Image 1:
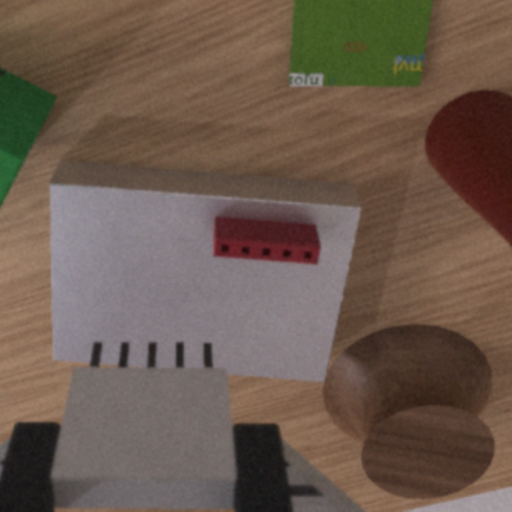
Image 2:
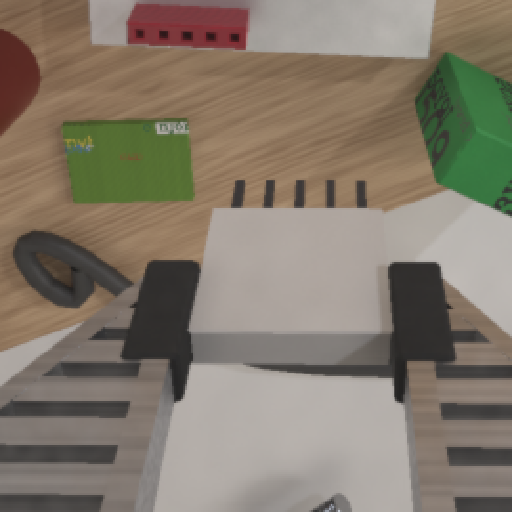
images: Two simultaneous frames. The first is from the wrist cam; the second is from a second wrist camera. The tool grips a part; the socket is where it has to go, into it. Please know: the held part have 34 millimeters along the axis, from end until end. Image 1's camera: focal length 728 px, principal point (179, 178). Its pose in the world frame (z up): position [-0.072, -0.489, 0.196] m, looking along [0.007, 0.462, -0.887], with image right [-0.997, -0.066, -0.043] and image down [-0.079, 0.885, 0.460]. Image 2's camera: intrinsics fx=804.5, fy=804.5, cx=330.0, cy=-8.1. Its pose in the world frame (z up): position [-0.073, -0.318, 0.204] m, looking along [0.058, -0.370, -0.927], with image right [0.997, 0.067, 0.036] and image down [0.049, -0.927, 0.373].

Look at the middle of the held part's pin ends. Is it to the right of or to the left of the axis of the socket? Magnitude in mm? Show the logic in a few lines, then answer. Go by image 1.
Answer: Tip at (152, 345), socket at (266, 252)
Gap along the axis ≈ 43.7 mm
Pushed straight in, it lands at (166, 224)
Its miss has a component of 100.1 px left
Scale that way ≈ 4.16 px/mm
Offset = 100.1 / 4.16 = 24.1 mm
=> 24.1 mm left
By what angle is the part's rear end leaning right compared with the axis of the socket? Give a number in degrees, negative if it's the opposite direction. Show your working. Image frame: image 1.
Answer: Tip at (152, 345)
30 mm back along its center line: (145, 472)
If it were straight, that would be at (137, 478)
The difference has a component of 8.1 px right
At about 6.68 px/mm, that's 8.1 / 6.68 = 1.2 mm
Its rear end leans asin(1.2 / 30) = 2° that way, so its tip points left
=> 2
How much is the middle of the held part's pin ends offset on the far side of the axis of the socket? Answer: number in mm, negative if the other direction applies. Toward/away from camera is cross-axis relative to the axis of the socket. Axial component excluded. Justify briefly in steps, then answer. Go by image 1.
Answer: Image 1: tip at (152, 345), socket at (266, 252)
Image 2: tip at (300, 183), socket at (186, 36)
Let g be the gap along the axis, d the offset away from image 1's camera, and s the offset to the right in image 1
s ≈ -24.1 mm
In image 1 it looks 14.9 mm out along the axis: 0.55 g + 0.83 d + 0.1 s = 14.9
In image 2 it looks 18.4 mm out along the axis: 0.44 g - 0.84 d + 0.31 s = 18.4
Solving: g = 43.5 mm, d = -8.0 mm
=> -8.0
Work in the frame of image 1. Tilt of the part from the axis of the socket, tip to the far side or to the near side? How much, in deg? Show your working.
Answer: If it were straight, the part would be seen about 40° from end-on
It's seen about 38° from end-on
Its rear end leans 40 - 38 = 2° to the near side, so its tip points to the far side
=> 2° to the far side
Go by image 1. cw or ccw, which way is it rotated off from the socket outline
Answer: ccw
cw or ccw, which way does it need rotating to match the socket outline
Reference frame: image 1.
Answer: cw
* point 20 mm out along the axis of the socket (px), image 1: (272, 302)
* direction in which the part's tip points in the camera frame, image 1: [0.00, -0.42, 0.91]
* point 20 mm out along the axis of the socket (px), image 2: (173, 80)
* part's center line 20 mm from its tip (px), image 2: (295, 269)
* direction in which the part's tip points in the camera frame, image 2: [0.00, -0.42, 0.91]
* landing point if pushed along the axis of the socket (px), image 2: (300, 65)
